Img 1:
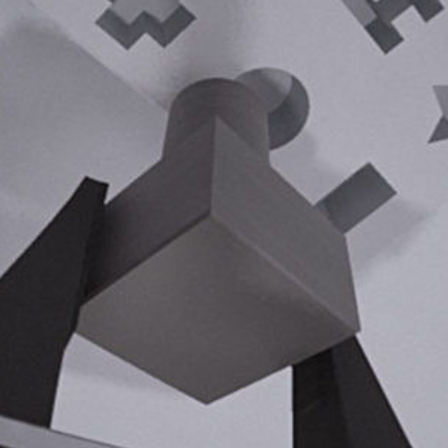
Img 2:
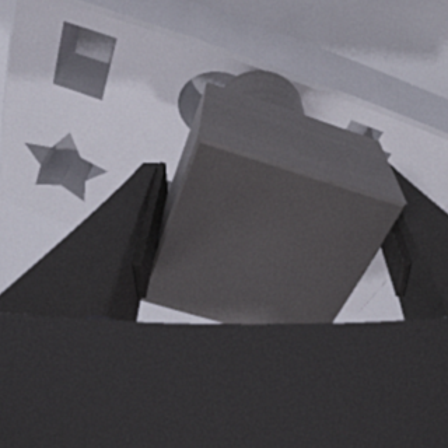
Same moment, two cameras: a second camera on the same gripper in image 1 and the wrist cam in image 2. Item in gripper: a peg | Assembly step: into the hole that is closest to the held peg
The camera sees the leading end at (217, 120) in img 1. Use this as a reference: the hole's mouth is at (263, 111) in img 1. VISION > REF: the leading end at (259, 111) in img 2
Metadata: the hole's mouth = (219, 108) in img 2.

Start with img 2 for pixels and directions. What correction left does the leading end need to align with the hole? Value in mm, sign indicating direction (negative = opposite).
9.3
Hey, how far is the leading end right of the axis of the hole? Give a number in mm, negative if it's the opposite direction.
9.3
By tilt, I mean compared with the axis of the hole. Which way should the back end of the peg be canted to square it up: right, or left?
It should be canted left.
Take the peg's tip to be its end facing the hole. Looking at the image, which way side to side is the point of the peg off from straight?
Left
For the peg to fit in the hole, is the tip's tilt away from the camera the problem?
Yes
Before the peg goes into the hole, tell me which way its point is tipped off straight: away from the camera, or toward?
Away
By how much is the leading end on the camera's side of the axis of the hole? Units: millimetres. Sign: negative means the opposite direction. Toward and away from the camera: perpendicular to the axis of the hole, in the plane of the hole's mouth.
5.3
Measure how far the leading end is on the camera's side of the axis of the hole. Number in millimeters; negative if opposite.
5.3
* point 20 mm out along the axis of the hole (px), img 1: (284, 156)
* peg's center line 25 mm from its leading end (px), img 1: (213, 199)
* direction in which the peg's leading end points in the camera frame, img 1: [-0.03, -0.75, 0.66]
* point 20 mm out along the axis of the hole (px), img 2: (206, 159)
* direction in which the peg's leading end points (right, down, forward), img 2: [0.01, -0.48, 0.88]
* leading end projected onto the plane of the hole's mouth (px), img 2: (261, 97)
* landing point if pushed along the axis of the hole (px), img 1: (214, 108)
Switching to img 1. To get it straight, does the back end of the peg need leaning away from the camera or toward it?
Toward the camera
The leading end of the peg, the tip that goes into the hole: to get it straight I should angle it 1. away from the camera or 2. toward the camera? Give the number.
1
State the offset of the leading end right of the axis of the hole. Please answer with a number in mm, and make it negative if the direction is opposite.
-9.6
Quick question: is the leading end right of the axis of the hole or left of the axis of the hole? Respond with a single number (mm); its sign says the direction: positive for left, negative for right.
9.6
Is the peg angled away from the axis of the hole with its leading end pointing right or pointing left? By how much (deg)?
11.1° right
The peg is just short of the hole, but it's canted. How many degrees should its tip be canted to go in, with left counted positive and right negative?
+11.1°
